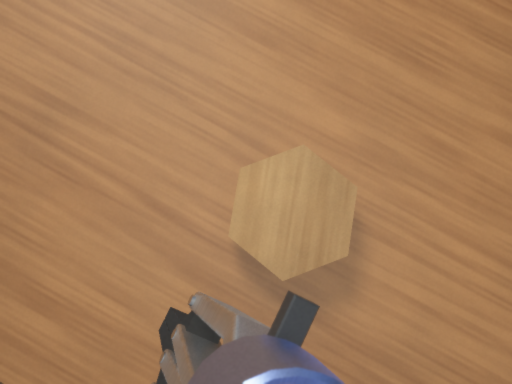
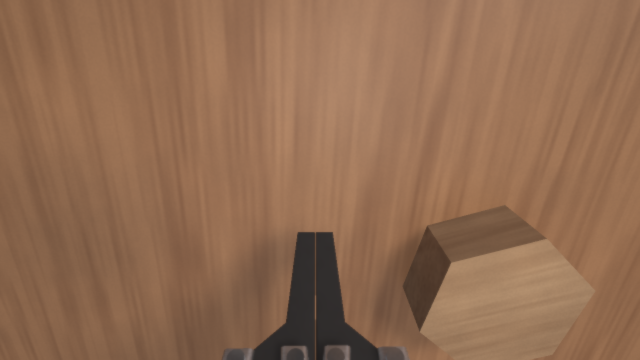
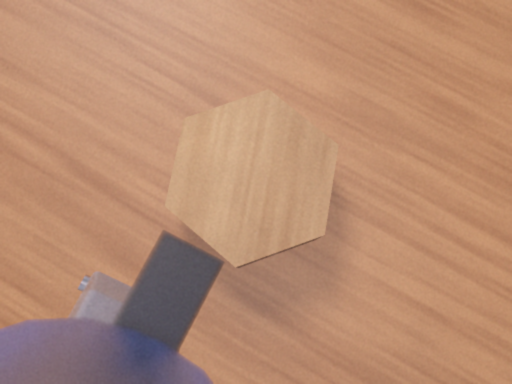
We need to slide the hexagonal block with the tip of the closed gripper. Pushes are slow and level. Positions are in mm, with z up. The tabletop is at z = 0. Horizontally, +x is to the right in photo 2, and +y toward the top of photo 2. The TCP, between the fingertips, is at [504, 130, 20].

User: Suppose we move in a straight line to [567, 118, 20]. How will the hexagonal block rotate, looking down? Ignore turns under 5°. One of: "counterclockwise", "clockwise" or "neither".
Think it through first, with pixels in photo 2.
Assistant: The push goes from [315, 244] to [476, 270].
In photo 2, it goes mostly right.
The center of mass is at [488, 288]. Projected to the push's height, it's at [496, 299].
The push's line passes above the center of mass.
Pushing right, above the center of mass, turns it clockwise.
Answer: clockwise

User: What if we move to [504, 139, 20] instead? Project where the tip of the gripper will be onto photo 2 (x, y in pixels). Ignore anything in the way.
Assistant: [315, 223]

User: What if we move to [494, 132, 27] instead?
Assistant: [287, 250]

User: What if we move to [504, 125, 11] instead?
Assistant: [315, 243]
